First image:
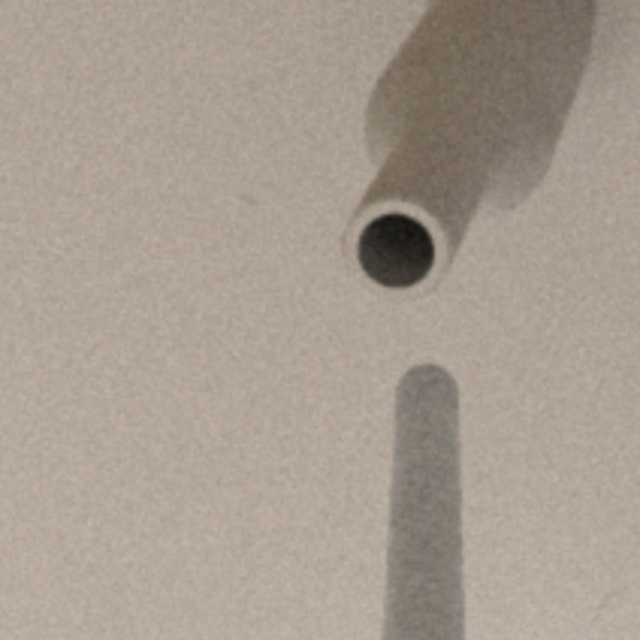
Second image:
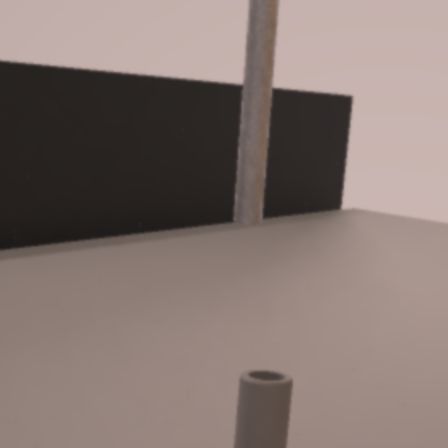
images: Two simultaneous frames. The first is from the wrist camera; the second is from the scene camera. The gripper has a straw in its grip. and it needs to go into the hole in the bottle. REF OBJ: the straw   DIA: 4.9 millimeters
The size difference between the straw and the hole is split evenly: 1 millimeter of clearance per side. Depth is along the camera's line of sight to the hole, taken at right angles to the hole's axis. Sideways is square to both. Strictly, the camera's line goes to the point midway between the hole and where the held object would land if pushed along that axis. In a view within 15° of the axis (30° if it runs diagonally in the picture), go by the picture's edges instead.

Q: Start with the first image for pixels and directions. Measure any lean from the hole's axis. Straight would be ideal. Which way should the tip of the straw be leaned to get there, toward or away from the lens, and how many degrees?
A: Toward the lens, 6.3°

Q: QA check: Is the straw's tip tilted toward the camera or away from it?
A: The tip is tilted 6.3° away from the camera.

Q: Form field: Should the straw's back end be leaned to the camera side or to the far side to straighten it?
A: The back end should be leaned 6.3° to the far side.

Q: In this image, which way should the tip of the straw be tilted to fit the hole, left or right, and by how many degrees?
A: Right, 5.4 degrees

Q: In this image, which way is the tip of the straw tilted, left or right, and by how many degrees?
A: Left, 5.4 degrees

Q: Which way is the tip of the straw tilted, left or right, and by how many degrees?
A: Left, 5.4 degrees

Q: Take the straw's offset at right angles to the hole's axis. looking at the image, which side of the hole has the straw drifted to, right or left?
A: right

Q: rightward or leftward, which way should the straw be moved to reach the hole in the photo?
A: leftward

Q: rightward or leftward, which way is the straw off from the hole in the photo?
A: rightward
